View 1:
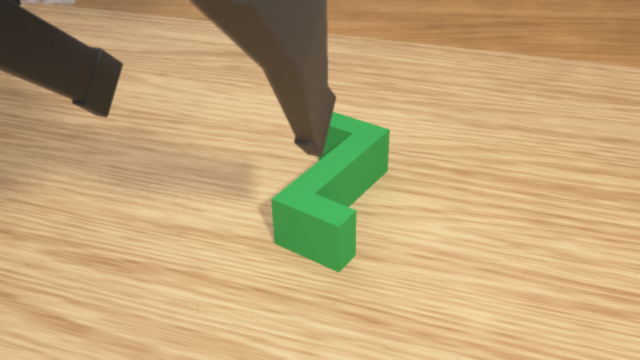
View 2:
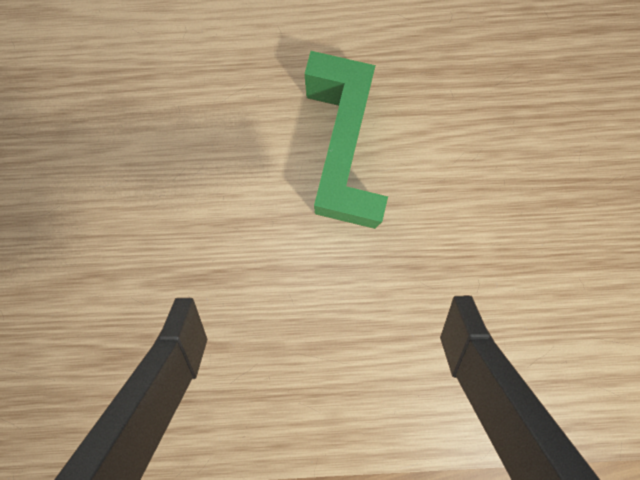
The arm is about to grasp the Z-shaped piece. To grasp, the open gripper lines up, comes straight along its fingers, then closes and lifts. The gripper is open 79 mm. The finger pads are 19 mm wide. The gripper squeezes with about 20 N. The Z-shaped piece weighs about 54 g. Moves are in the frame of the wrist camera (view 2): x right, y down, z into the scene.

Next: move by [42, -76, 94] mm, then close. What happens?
A finger hits the Z-shaped piece on the way in.

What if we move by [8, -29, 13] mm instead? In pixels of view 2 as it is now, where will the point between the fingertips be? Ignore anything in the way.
[345, 229]

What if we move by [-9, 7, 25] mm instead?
[298, 323]
